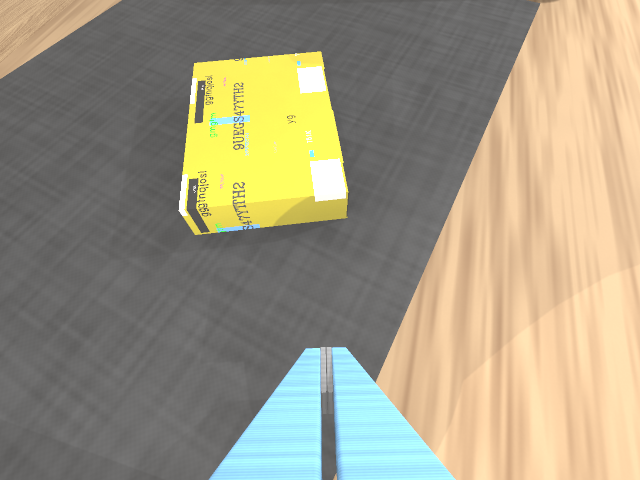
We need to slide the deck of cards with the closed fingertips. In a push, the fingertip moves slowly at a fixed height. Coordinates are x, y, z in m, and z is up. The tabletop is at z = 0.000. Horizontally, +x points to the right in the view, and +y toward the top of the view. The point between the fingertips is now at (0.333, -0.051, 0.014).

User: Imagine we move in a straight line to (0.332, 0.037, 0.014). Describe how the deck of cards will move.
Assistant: It slides, and turns counterclockwise by about 15° (seen from above).

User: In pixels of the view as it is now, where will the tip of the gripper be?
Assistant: (321, 156)

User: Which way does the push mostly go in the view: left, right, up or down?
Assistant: up

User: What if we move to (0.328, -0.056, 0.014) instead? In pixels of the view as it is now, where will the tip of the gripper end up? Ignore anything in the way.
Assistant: (312, 374)

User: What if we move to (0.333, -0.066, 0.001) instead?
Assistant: (326, 412)

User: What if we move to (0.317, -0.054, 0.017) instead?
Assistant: (276, 364)

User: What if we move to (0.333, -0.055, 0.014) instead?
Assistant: (326, 370)
